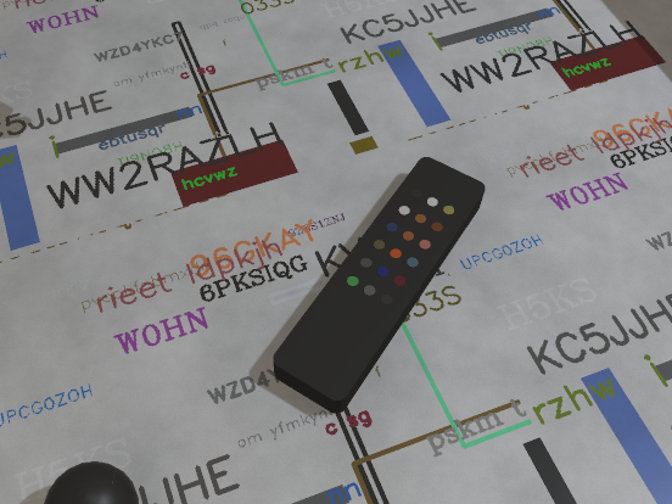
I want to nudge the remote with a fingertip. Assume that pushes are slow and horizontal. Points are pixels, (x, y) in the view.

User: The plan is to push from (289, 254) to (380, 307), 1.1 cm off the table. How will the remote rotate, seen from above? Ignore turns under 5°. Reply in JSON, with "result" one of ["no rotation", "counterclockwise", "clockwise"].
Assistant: {"result": "counterclockwise"}

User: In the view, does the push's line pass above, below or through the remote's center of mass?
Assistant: Below it

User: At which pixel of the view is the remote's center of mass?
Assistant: (384, 275)

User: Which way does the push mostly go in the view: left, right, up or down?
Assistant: right
